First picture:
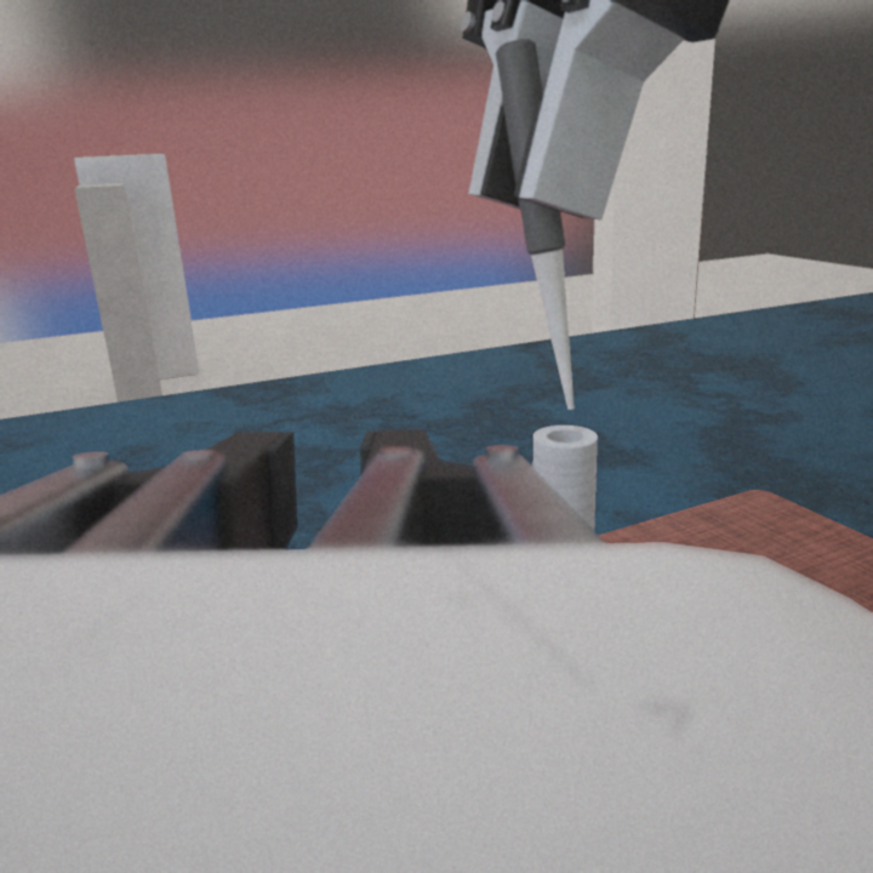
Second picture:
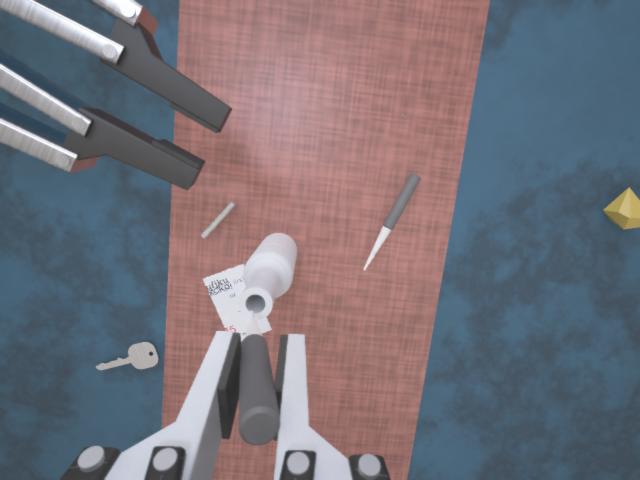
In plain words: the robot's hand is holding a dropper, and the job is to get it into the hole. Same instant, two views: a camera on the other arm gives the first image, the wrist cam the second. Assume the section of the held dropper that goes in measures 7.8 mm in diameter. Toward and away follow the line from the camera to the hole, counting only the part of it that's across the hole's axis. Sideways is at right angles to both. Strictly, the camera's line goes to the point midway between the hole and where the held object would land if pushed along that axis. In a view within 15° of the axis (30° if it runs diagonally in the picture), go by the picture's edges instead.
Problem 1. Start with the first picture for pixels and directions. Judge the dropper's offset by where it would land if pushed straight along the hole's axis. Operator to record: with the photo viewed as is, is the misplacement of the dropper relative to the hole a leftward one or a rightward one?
Rightward
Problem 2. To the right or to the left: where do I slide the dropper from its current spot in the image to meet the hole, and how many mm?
To the left, 1.4 mm
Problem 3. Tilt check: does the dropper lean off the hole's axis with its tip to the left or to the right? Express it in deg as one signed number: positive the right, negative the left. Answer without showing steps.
9.5
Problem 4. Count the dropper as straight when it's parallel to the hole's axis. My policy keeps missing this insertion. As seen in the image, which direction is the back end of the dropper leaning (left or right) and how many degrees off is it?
Left, 9.5 degrees
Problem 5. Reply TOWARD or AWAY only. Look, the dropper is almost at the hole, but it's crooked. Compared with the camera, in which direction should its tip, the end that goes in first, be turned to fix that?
AWAY
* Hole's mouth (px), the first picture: (565,436)
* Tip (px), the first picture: (571,408)
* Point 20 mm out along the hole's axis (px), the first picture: (566,363)
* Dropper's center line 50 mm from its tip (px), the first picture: (540,213)
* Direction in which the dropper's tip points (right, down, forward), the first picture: [0.19, 0.95, 0.23]
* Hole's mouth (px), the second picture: (255,303)
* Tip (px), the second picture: (251,312)
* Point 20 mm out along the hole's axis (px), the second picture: (248,319)
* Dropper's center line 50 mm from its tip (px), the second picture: (254,356)
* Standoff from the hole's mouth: 7.7 mm
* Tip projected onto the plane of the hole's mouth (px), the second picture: (254,306)
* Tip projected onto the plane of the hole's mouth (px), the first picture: (570,435)
